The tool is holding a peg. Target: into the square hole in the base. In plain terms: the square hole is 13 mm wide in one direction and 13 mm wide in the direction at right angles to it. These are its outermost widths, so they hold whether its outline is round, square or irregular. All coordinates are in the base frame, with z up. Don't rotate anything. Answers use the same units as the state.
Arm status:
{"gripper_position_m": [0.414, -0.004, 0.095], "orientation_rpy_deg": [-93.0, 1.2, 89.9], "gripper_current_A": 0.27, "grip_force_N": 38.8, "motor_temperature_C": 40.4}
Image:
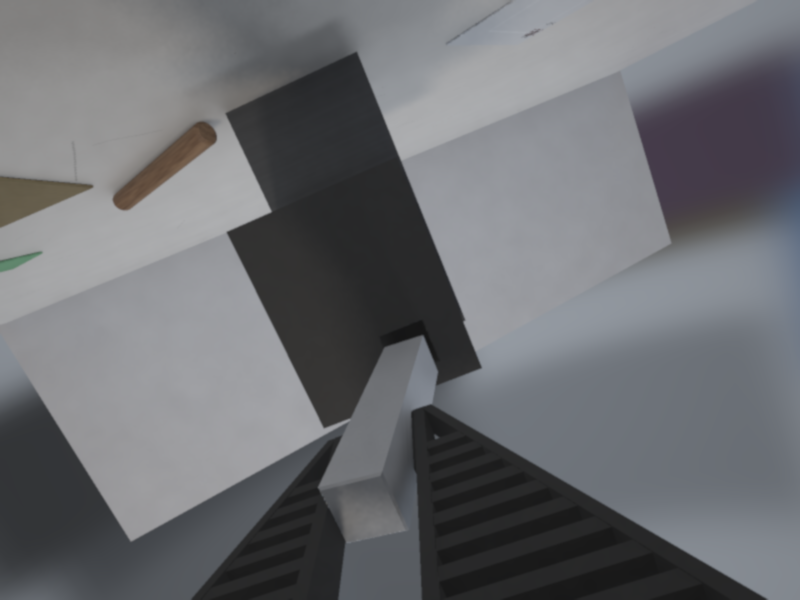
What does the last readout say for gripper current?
0.27 A
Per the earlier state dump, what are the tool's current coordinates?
[0.414, -0.004, 0.095]
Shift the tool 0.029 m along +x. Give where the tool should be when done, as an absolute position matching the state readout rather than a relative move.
[0.443, -0.004, 0.095]
